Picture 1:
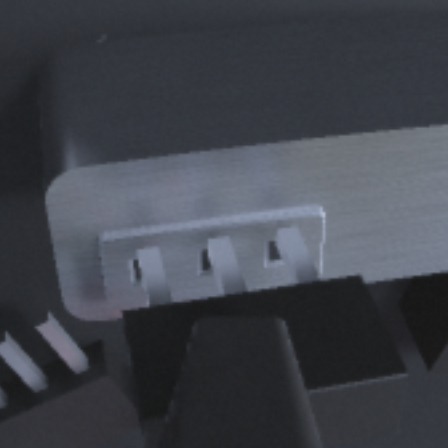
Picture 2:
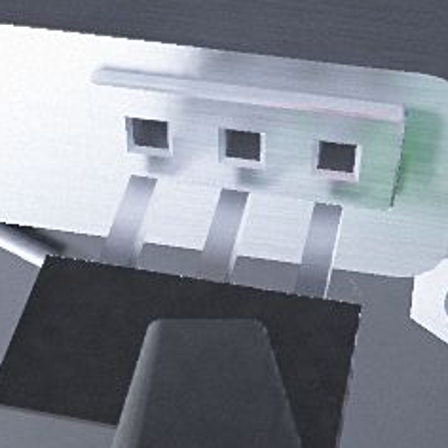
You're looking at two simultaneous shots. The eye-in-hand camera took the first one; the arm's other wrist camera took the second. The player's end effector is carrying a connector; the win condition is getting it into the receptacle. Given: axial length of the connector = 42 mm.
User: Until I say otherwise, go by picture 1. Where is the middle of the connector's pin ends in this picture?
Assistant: [218, 245]

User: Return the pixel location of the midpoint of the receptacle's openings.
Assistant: [215, 261]

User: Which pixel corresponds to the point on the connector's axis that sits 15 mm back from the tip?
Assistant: [237, 303]

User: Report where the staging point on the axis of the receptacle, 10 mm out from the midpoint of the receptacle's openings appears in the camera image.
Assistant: [225, 299]

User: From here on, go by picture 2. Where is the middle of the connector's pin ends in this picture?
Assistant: [235, 200]

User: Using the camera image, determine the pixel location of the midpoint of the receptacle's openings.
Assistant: [241, 148]

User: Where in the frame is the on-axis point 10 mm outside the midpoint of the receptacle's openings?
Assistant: [226, 202]

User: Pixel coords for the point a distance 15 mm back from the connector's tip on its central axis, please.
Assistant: [210, 285]

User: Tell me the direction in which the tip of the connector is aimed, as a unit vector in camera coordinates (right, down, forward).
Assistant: [0.22, -0.74, 0.63]

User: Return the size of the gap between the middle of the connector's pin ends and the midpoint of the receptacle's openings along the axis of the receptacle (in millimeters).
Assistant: 3.0 mm

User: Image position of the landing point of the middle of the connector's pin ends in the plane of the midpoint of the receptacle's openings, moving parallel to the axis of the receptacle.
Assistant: [239, 184]

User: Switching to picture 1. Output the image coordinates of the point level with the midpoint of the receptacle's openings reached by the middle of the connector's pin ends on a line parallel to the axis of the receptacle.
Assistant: [215, 234]

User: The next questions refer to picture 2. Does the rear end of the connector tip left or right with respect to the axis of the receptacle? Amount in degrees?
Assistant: Left, 0.9 degrees

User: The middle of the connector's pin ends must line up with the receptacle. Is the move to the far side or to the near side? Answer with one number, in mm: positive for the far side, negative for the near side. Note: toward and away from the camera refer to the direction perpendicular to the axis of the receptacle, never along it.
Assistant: -6.0

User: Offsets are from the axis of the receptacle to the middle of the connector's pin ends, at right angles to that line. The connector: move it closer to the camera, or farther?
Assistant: Closer

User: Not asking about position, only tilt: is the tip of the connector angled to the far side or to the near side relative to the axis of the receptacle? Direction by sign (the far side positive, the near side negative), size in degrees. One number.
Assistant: -1.5

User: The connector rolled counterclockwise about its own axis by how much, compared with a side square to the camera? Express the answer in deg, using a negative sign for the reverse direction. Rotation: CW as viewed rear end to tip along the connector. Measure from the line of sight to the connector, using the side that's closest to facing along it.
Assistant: 11.1
